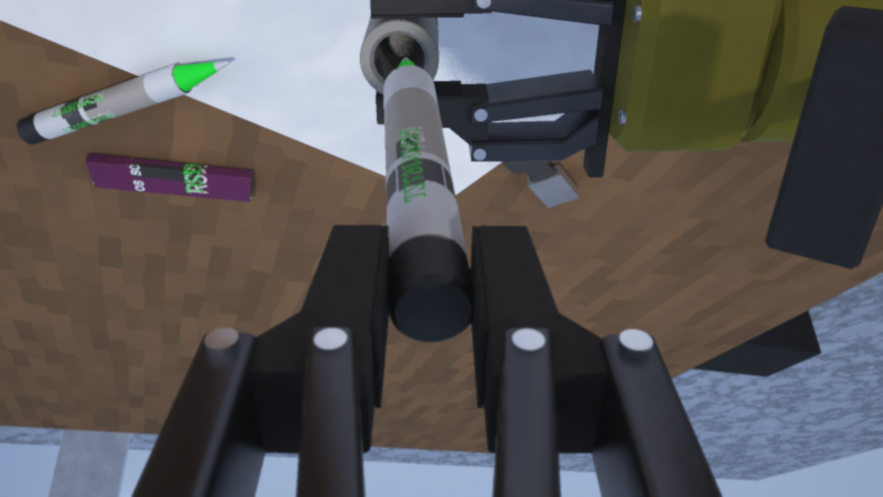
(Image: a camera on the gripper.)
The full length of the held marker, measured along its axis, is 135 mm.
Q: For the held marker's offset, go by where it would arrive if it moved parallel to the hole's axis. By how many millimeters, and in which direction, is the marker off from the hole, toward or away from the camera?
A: 0.8 mm toward the camera
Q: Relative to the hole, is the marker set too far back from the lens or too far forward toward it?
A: Too far forward toward the lens, 0.8 mm.
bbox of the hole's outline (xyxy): [373, 34, 424, 85]
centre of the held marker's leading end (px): [405, 59]
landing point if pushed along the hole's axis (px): [405, 59]
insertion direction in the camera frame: [-0.01, -0.53, 0.85]
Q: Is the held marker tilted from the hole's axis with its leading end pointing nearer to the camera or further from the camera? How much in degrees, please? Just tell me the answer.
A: 1° nearer
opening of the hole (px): [399, 60]
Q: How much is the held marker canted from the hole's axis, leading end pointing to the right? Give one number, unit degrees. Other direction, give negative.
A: -4
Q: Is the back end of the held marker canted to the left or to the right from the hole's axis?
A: right
